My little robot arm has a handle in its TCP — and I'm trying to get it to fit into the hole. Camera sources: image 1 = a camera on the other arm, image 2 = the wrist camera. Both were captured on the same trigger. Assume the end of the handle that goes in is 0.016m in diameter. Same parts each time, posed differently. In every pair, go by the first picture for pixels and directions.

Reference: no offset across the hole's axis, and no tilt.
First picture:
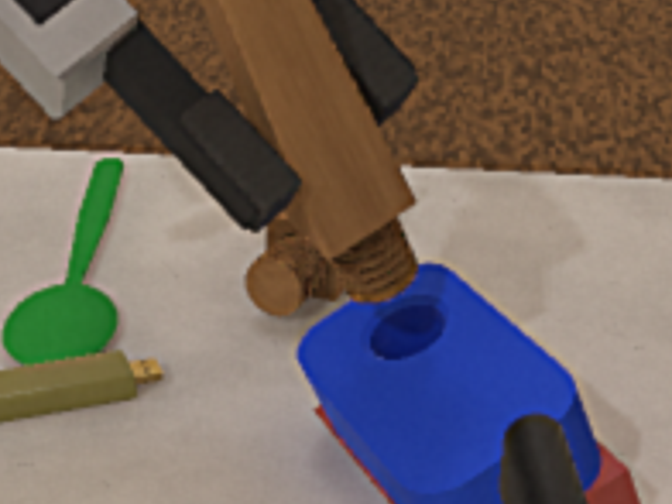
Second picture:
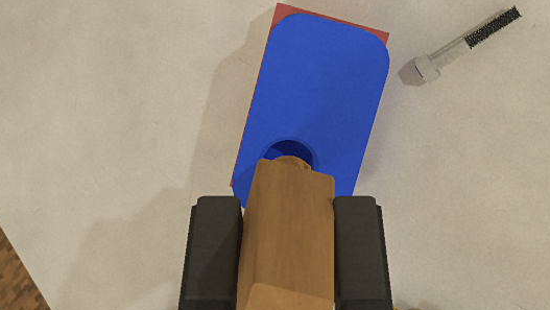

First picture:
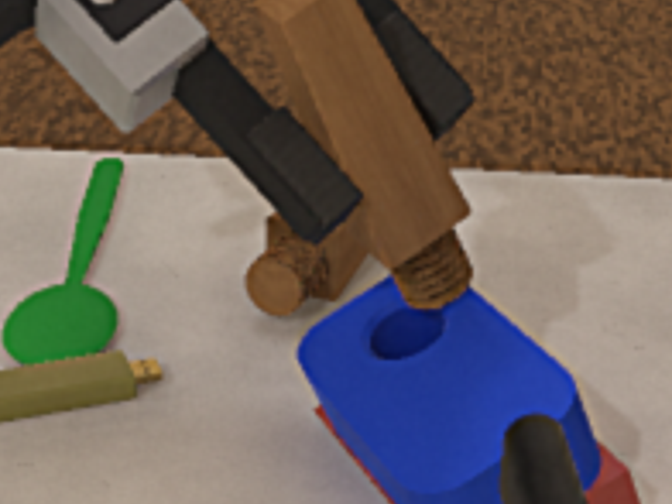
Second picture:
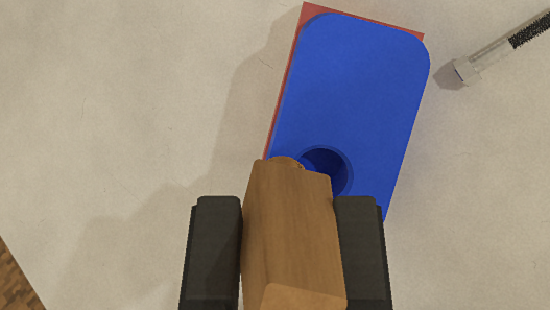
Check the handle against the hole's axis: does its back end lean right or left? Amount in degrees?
Left, 2.1 deg

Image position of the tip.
(438, 284)

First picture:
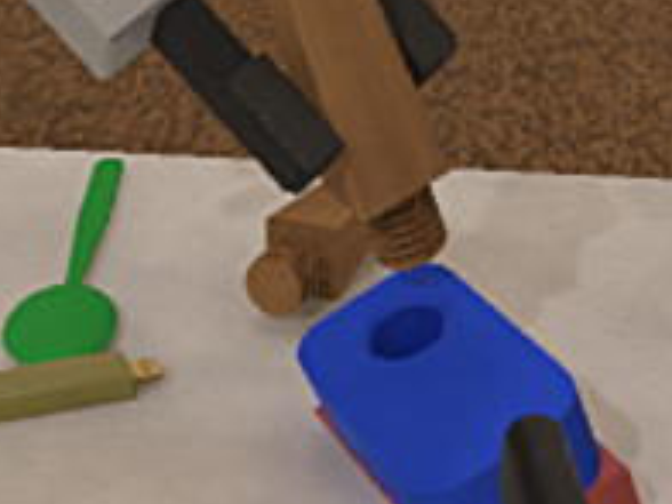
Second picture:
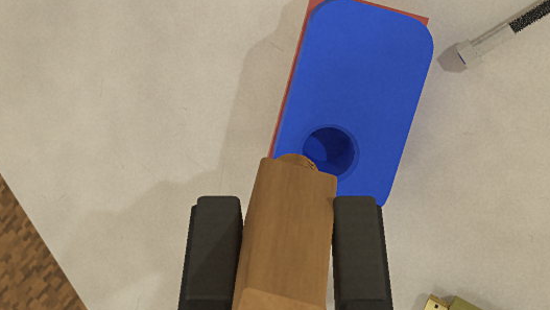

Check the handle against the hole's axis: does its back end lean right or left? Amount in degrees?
Right, 2.3 deg

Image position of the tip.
(411, 247)

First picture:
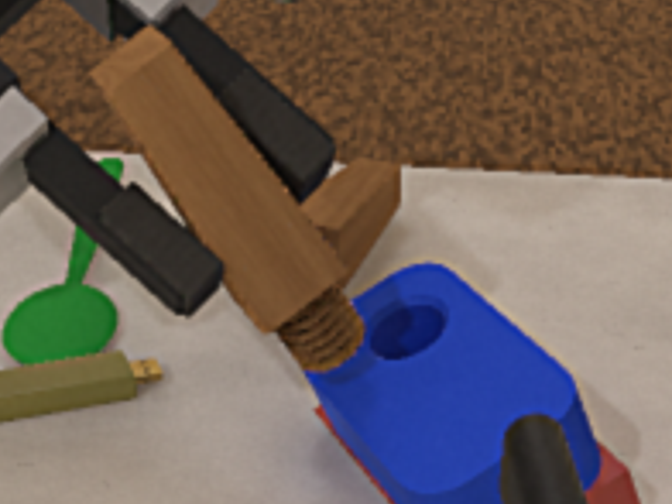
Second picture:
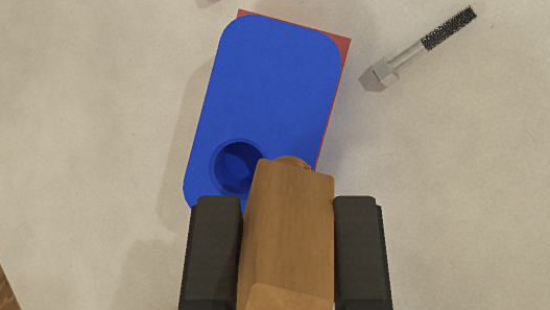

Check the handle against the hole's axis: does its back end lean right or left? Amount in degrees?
Left, 6.7 deg

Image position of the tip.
(332, 345)
